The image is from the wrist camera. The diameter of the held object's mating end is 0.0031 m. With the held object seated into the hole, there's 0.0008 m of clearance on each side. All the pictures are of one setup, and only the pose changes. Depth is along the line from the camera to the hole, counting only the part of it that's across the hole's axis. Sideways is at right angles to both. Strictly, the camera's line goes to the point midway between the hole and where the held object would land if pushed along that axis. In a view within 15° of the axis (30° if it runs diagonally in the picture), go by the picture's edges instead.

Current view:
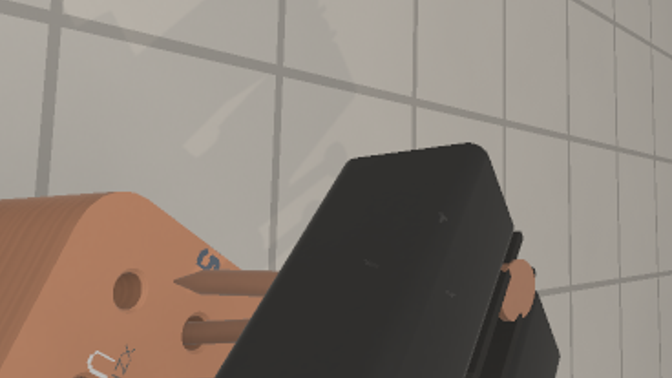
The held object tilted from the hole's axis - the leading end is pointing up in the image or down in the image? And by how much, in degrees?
Up, 4°

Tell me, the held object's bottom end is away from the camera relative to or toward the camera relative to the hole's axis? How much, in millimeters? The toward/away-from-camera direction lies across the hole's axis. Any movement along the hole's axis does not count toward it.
Toward, 0.8 mm

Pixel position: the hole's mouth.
(131, 290)

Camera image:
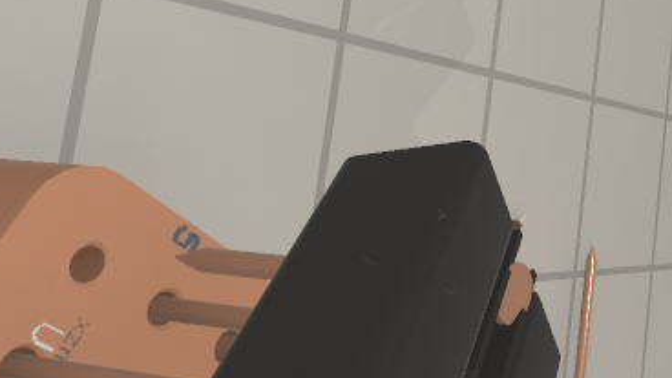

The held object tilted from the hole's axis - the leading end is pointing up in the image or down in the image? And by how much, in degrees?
0°

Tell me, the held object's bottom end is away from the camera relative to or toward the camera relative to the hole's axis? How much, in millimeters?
Away, 1.8 mm

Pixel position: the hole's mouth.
(90, 264)

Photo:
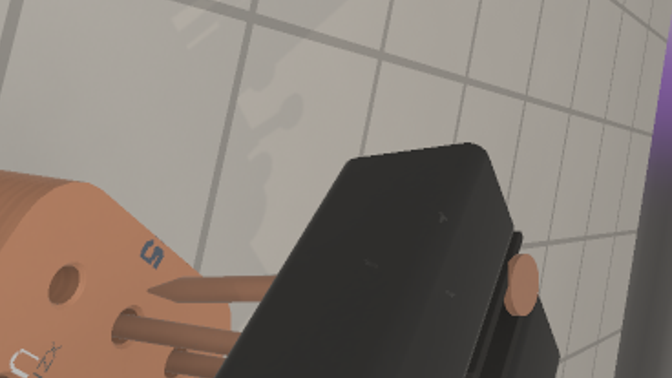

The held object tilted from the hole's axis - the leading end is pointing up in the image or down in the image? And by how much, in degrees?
Down, 8°

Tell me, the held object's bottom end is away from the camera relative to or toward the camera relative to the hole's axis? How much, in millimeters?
Away, 1.4 mm

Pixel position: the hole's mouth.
(67, 285)

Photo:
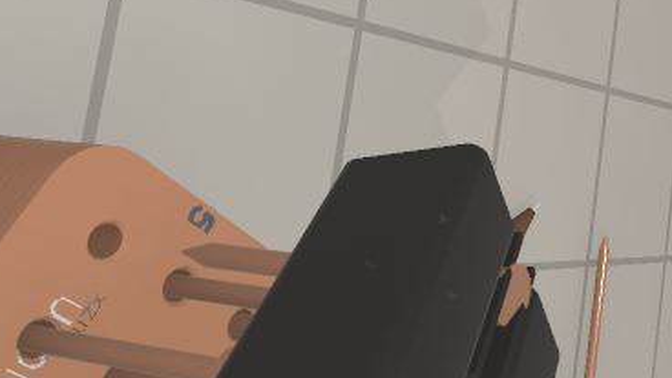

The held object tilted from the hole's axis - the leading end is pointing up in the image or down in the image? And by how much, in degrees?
0°

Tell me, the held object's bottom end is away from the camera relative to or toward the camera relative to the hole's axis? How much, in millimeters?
0.0 mm

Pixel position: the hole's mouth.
(108, 241)

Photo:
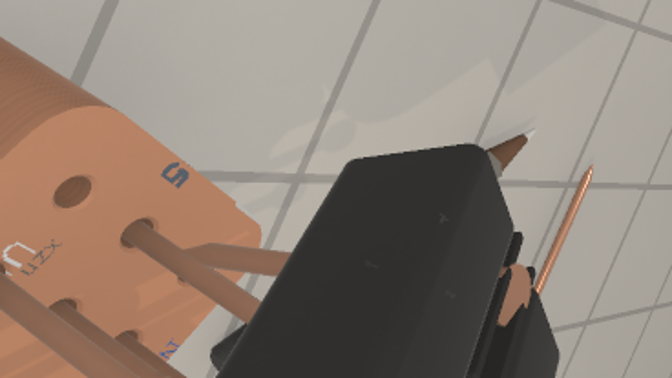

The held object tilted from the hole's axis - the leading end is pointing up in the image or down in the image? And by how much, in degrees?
Down, 17°

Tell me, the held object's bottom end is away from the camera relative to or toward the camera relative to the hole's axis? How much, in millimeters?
Away, 0.7 mm

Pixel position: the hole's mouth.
(75, 193)

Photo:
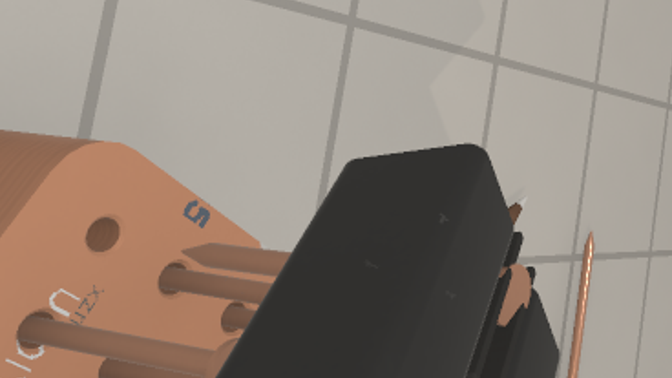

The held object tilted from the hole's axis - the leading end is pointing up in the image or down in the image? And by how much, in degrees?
Down, 1°

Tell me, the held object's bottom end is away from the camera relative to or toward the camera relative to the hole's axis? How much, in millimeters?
Toward, 2.4 mm

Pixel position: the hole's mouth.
(106, 235)

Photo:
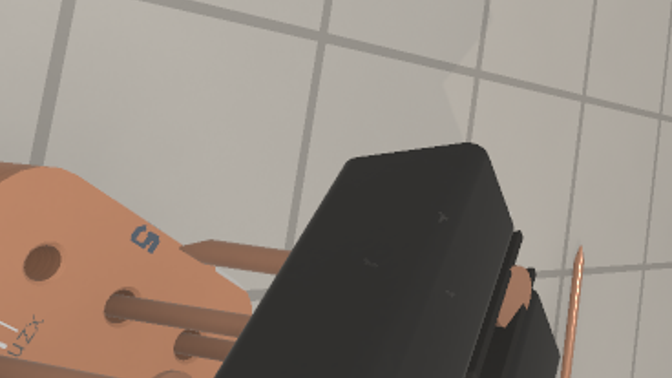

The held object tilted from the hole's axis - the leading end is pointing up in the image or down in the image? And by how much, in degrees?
Up, 1°

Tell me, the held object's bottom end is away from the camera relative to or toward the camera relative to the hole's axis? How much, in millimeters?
Away, 1.8 mm

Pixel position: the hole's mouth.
(45, 263)

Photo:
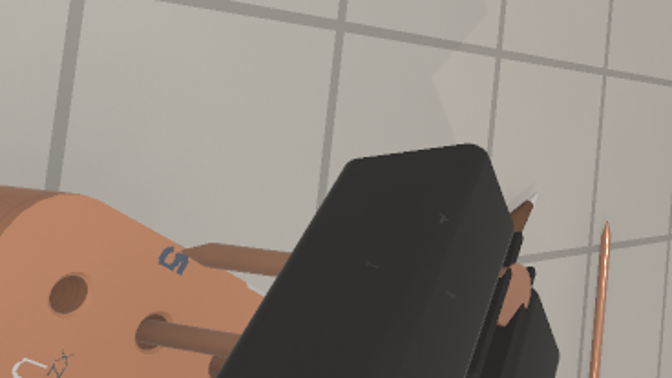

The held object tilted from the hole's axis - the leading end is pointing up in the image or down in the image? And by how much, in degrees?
0°

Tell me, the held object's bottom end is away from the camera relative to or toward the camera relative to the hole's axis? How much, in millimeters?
Away, 5.1 mm

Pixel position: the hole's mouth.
(71, 295)
